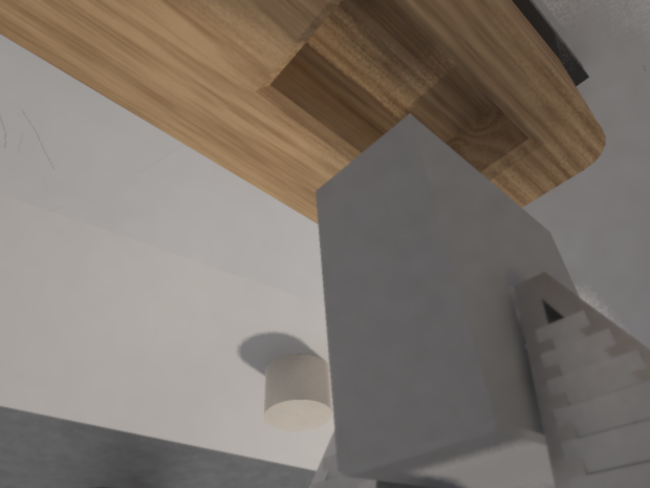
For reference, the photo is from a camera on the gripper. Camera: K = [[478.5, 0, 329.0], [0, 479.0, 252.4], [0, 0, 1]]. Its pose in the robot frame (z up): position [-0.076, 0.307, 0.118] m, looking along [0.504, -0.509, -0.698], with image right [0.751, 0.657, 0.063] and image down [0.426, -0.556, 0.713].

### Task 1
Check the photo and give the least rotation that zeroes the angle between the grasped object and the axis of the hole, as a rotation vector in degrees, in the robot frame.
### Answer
[0, -6, -1]

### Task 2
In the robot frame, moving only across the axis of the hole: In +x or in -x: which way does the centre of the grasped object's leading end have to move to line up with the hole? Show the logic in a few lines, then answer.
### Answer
Move right ≈ -3.0 mm, along [0.53, 0.85, 0.08]
Move away from the camera ≈ -4.7 mm, along [0.85, -0.52, -0.05]
x: -3.0 × 0.53 + -4.7 × 0.85 = -5.6 mm
Final answer: -x

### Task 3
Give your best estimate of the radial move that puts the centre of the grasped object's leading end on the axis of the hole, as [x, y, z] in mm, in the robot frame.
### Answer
[-5.6, -0.1, 0.0]

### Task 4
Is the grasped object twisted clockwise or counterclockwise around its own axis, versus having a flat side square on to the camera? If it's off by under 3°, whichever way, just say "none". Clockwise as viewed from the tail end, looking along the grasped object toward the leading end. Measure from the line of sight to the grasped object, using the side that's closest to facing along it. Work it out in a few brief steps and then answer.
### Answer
Across its leading end, its midline runs from [401, 236] to [486, 181]
Square to the camera, that would run from [391, 225] to [494, 194]
So it's rolled about 26° counterclockwise
Final answer: counterclockwise

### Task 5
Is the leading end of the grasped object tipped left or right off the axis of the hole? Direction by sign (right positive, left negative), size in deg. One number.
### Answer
-3

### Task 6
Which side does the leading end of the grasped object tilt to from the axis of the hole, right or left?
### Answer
left

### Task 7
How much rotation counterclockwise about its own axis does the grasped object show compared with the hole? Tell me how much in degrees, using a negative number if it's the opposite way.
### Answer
-2

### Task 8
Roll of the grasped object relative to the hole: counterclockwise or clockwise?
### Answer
clockwise

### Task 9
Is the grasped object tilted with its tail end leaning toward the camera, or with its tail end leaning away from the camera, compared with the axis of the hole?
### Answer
away

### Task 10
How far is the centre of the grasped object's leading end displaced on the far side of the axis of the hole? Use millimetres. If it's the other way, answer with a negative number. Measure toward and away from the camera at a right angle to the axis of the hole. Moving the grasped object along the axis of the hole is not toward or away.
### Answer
+4.7

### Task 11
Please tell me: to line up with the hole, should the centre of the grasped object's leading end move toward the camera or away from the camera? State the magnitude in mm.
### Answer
toward, 4.7 mm

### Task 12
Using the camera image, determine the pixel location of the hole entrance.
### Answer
[406, 118]

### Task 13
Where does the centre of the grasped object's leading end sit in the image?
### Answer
[441, 210]

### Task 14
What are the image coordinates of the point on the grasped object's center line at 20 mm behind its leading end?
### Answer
[469, 309]

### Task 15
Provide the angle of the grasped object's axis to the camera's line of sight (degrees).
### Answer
51°

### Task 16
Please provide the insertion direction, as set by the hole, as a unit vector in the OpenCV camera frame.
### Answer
[0.00, -0.76, 0.65]

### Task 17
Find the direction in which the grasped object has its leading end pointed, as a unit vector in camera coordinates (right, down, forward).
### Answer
[-0.08, -0.80, 0.59]

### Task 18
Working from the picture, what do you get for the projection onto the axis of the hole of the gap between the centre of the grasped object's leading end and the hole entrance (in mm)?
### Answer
22.4 mm

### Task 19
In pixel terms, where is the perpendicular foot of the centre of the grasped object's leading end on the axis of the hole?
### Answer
[420, 195]

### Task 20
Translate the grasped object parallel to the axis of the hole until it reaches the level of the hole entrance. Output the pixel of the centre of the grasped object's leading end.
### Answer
[425, 133]
